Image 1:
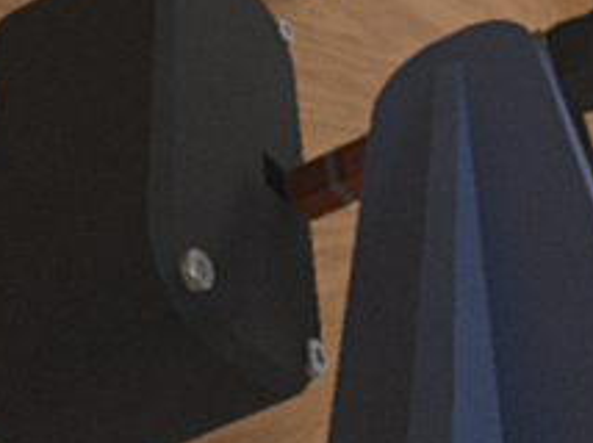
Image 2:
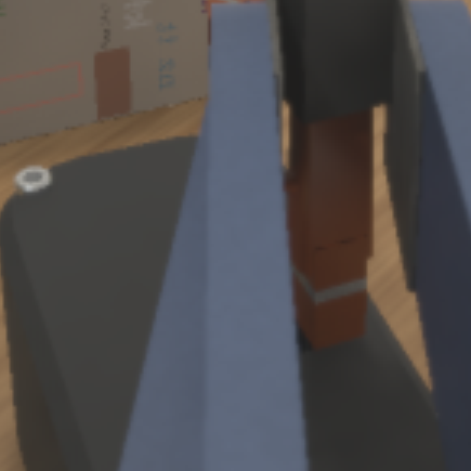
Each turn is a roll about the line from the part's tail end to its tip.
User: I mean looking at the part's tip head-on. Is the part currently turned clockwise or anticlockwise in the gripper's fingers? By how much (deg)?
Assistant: clockwise, 21°
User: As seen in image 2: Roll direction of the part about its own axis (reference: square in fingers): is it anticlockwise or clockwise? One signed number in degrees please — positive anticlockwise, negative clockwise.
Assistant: 21
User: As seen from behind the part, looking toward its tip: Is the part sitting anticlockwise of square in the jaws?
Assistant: yes
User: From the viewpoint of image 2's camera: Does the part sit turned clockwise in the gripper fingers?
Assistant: no
